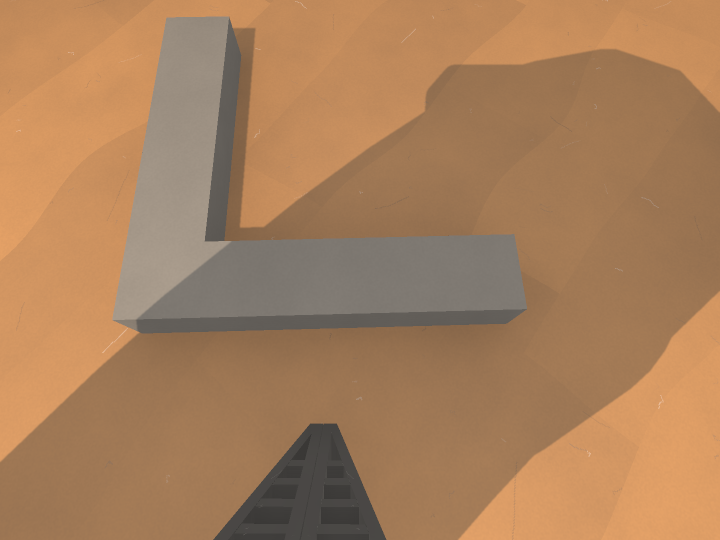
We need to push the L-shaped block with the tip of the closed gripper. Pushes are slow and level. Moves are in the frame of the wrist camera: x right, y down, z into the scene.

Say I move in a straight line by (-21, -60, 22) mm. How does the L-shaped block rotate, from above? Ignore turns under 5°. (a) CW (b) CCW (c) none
c
